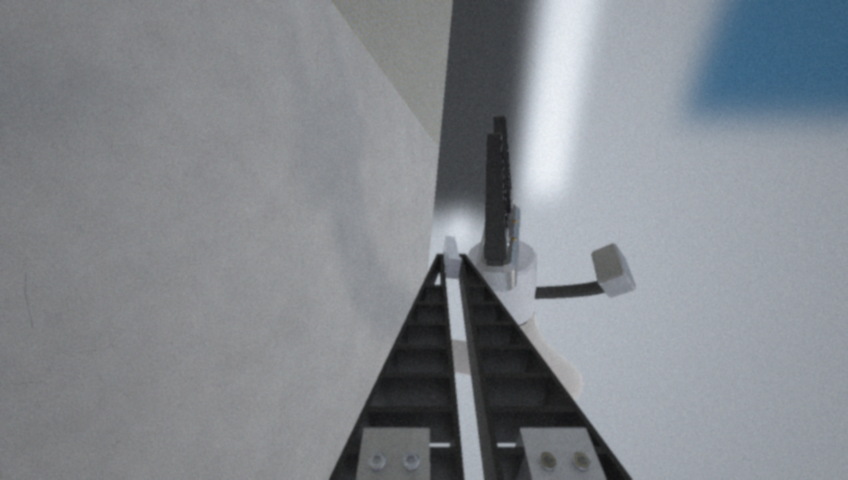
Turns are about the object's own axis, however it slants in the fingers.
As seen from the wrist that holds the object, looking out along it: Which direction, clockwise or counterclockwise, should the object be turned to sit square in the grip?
Counterclockwise
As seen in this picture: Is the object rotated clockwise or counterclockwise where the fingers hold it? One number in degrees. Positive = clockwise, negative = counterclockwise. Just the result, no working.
7
